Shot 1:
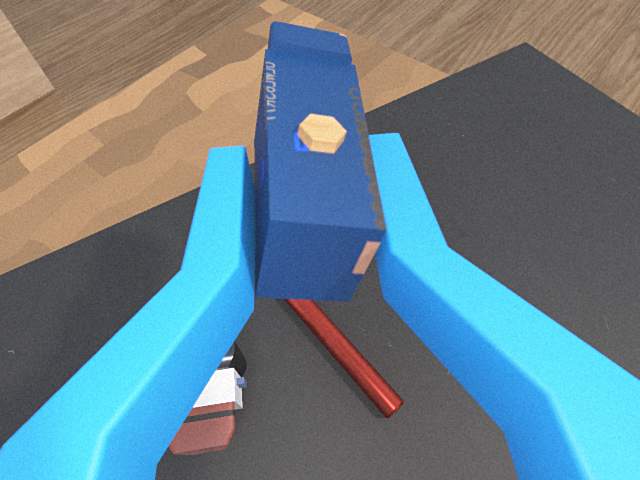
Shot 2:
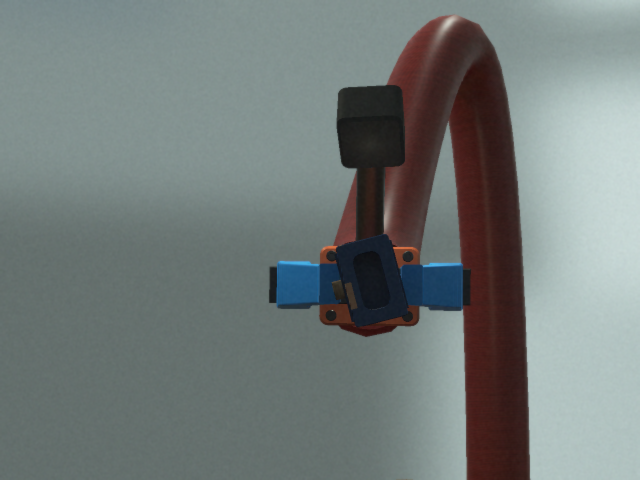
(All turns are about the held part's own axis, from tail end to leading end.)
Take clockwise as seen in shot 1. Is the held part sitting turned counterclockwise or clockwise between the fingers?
clockwise
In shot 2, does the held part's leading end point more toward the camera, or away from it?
toward
